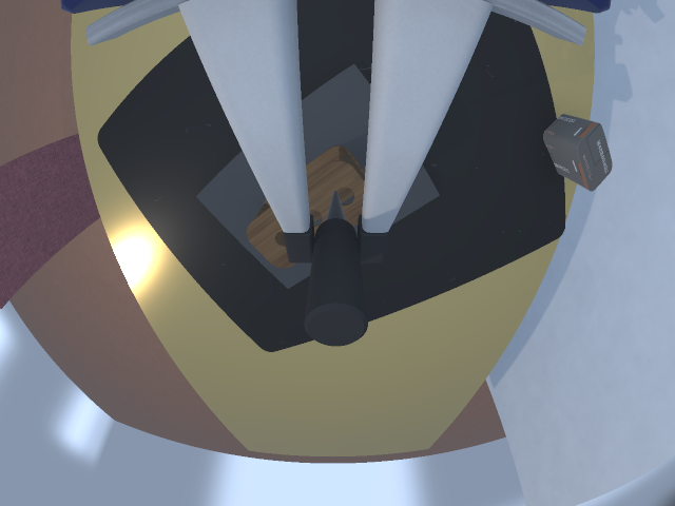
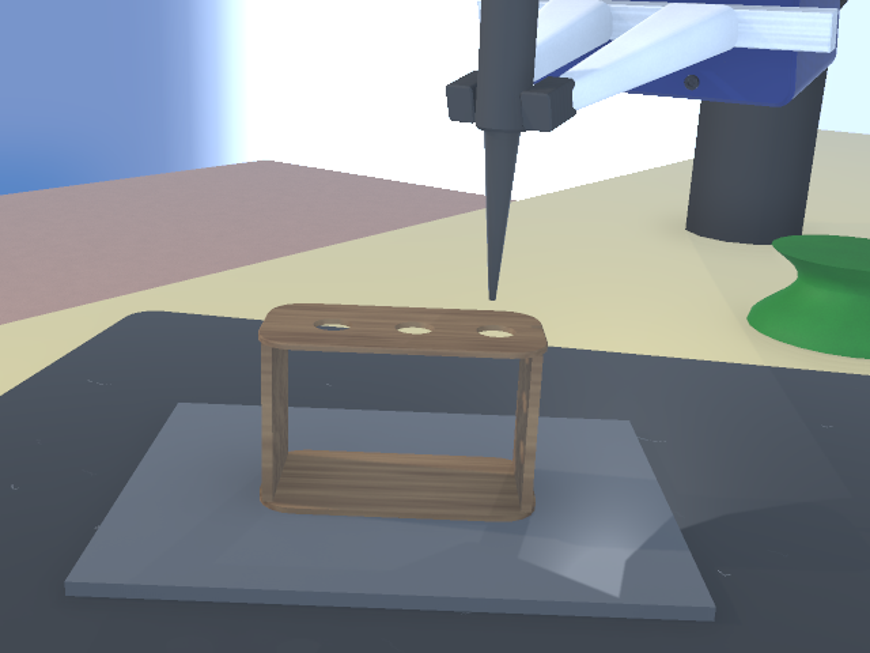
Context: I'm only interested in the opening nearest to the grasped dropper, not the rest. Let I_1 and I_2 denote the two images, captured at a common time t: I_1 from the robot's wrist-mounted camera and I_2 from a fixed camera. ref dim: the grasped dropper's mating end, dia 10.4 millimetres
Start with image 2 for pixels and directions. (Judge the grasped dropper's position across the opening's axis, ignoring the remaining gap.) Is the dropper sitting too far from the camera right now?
Yes
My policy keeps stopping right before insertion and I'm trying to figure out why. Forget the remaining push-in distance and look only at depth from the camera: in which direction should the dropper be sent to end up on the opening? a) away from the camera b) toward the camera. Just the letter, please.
b
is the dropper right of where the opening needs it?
no
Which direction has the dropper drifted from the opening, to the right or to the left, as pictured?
It has drifted to the left.
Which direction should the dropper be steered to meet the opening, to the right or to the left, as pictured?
It should be steered to the right.
